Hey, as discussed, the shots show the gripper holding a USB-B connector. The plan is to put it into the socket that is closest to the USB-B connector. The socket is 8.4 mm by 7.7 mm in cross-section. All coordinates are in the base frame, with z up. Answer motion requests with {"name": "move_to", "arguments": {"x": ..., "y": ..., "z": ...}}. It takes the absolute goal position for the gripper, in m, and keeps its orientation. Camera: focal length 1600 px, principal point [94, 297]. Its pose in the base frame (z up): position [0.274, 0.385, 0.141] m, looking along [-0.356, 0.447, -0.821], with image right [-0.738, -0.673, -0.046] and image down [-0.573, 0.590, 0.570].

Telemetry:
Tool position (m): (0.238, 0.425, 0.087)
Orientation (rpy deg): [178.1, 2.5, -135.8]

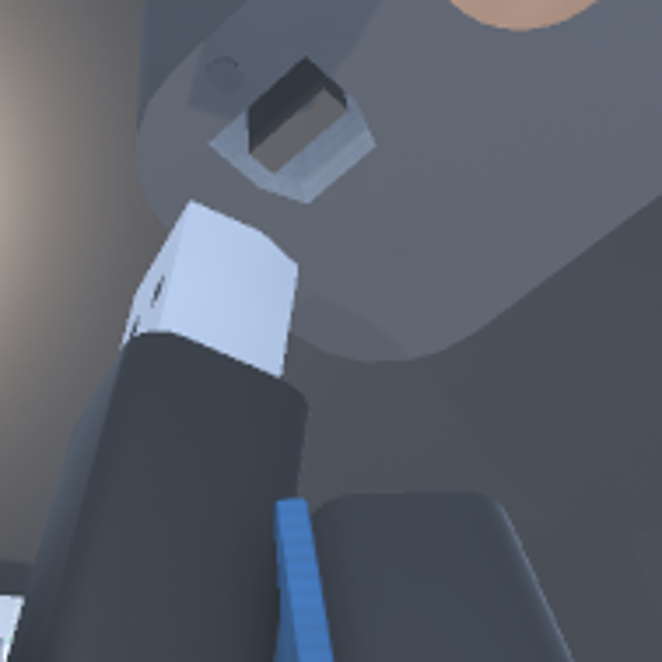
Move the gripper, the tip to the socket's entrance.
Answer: {"name": "move_to", "arguments": {"x": 0.236, "y": 0.420, "z": 0.076}}
